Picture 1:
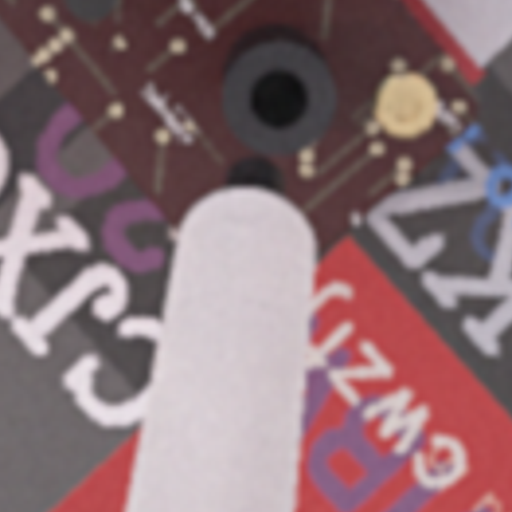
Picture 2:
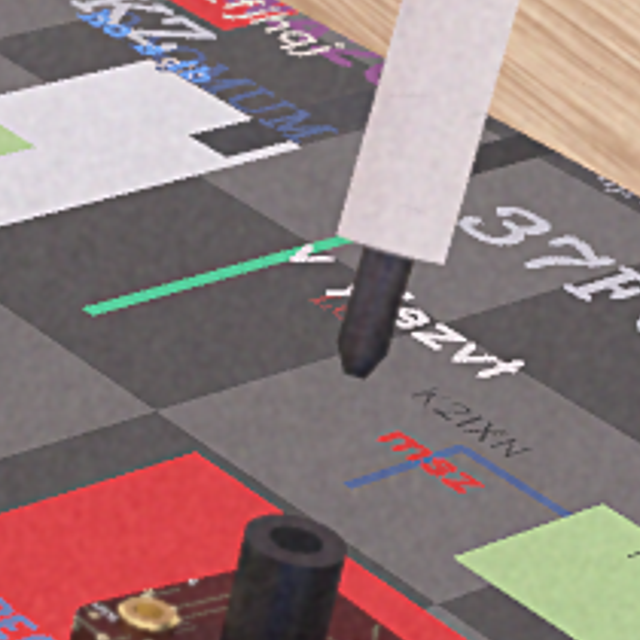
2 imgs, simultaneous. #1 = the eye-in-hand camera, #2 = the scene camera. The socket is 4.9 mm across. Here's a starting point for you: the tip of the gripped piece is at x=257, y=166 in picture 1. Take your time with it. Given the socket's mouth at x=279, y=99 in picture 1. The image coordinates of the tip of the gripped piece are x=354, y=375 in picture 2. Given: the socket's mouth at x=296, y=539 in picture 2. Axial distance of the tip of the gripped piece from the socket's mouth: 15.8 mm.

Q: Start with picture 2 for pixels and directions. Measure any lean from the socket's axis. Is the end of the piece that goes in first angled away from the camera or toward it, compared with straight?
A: toward

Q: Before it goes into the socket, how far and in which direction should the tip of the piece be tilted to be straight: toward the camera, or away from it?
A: 19.3° away from the camera

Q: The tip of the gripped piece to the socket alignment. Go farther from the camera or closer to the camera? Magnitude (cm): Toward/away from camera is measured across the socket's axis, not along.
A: closer, 0.29 cm

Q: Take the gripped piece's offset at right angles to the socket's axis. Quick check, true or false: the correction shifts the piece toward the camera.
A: True

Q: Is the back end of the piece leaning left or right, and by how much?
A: Right, 2.6°

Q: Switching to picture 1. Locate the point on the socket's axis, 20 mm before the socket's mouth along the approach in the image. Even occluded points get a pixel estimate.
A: x=286, y=141

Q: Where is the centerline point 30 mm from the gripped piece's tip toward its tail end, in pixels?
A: x=225, y=404

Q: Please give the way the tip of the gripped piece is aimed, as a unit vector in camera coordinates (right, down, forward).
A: [0.11, -0.33, 0.94]

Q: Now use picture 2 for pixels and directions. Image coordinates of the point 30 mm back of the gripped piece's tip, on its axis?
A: x=447, y=47

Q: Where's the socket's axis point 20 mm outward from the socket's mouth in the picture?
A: x=342, y=342

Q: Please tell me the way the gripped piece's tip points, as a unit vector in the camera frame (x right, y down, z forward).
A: [-0.25, 0.96, 0.11]

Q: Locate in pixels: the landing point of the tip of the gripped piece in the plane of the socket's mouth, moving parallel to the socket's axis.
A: x=318, y=530

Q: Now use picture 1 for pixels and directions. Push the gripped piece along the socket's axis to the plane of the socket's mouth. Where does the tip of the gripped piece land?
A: x=254, y=131

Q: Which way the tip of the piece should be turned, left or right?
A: It should be turned to the left.

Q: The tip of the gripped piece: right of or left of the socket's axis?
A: left

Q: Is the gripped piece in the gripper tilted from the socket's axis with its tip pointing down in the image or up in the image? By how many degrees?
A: up, 18.8°

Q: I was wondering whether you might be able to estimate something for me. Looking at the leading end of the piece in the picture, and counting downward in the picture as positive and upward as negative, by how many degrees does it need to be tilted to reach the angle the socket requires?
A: +18.8°
